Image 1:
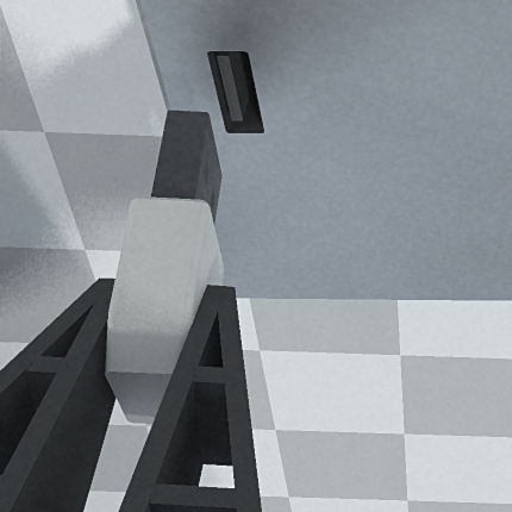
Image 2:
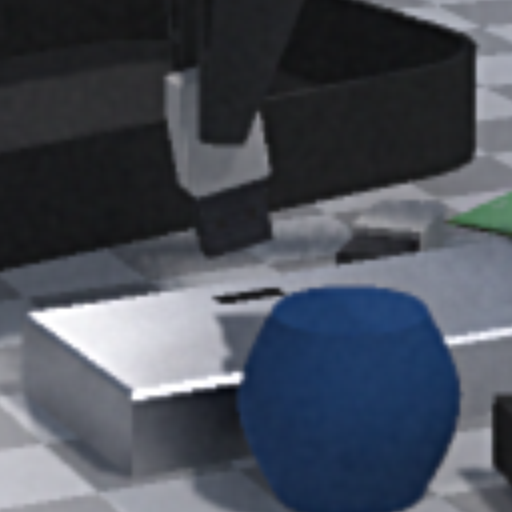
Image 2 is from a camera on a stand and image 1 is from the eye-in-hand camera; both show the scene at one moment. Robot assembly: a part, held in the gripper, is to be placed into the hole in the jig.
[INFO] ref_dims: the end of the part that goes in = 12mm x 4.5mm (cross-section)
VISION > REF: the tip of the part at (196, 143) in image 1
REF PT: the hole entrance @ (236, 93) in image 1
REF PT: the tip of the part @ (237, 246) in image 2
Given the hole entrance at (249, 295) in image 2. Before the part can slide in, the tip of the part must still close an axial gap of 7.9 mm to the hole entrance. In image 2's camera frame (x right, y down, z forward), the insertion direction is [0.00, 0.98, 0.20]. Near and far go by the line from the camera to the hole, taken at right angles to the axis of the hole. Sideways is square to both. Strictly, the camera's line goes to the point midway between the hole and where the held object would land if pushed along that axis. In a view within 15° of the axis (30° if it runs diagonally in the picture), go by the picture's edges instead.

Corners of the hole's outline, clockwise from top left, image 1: (206, 51), (248, 51), (265, 133), (226, 133)
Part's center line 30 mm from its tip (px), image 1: (154, 384)
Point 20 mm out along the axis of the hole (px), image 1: (205, 215)
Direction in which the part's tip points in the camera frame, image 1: [0.00, -0.86, 0.51]
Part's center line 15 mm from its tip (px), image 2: (222, 164)
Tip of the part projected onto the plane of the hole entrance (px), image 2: (237, 290)
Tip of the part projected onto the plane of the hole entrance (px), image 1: (208, 98)
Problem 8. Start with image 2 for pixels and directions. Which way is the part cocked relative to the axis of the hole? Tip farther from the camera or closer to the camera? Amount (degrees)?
Farther, 5°
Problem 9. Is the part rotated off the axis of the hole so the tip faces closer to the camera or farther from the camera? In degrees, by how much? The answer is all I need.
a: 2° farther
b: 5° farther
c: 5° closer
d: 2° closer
b
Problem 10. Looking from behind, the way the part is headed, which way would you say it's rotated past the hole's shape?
Clockwise.
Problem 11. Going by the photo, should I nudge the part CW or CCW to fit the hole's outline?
Nudge it 5° CCW.
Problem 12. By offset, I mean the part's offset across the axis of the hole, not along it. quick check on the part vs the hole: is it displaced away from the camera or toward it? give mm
away from the camera, 2.8 mm
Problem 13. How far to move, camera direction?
2.8 mm toward the camera.
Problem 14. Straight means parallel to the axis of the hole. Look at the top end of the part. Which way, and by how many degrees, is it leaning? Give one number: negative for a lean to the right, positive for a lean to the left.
+10°
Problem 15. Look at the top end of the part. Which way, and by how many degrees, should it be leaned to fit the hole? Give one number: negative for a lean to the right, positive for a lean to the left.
-10°
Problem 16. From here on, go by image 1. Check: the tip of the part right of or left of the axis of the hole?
Left
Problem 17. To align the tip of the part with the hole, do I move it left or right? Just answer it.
Right
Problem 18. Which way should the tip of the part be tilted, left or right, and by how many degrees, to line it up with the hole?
Right, 5 degrees
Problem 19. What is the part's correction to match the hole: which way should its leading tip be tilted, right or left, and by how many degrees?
Right, 5 degrees
